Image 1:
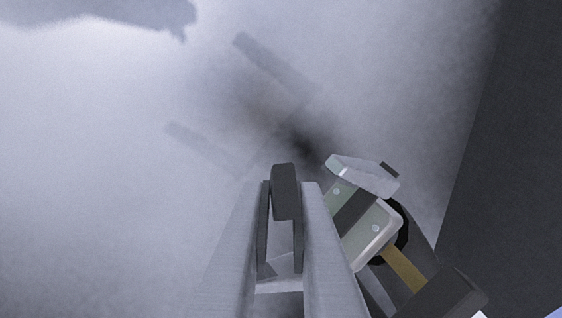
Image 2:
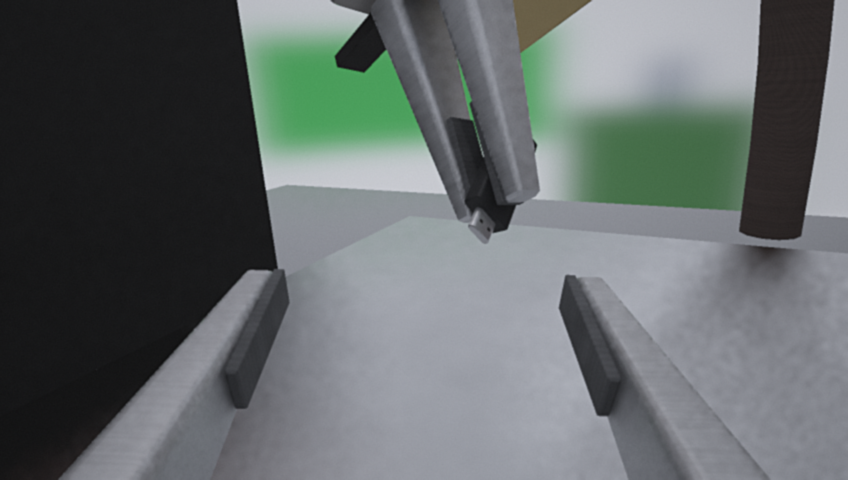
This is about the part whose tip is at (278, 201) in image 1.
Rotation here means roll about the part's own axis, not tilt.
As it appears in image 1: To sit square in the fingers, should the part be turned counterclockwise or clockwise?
clockwise
